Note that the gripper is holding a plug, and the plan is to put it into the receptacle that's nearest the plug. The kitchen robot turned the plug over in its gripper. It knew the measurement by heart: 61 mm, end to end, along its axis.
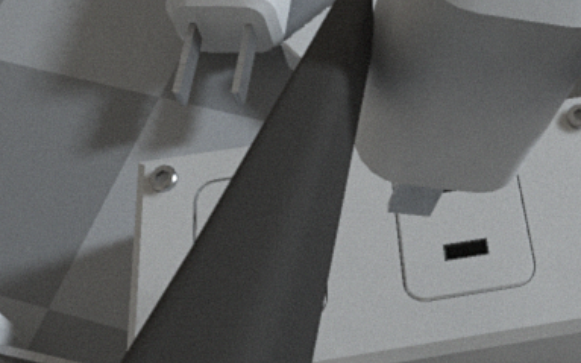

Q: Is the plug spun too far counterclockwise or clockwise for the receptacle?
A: Clockwise
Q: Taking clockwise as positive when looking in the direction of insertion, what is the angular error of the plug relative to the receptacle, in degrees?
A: 9°
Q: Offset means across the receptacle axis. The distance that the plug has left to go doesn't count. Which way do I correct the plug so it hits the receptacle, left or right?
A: right
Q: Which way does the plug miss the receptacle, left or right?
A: left
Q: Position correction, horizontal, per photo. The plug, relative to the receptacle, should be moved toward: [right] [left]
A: Right
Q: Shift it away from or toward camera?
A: Away
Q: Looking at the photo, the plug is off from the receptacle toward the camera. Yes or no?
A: Yes
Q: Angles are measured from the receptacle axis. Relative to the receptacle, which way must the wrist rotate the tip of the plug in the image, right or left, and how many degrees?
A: Right, 16 degrees
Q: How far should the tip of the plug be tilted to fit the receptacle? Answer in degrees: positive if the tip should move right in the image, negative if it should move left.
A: +16°
